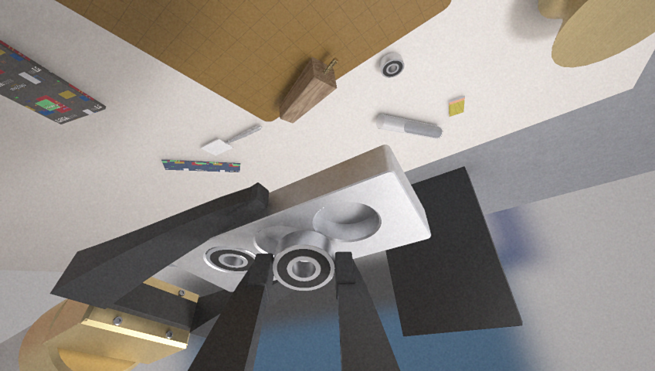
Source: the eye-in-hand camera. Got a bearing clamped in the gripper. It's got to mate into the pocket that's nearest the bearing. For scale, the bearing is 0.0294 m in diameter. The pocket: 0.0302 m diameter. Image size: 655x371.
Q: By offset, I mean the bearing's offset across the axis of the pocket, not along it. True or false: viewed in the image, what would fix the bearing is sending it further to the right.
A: False

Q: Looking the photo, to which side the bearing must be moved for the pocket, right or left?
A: Left

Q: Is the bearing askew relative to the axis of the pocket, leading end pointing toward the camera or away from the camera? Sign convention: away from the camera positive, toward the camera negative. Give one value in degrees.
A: +18
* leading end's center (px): (305, 253)
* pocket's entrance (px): (284, 244)
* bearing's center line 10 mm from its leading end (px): (303, 268)
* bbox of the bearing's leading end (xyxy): [275, 230, 334, 274]
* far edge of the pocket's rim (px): (283, 258)
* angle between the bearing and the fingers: 0 degrees
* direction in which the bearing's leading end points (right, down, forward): [-0.04, -0.49, 0.87]
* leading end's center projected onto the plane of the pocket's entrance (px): (306, 244)
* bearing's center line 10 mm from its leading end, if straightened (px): (303, 272)
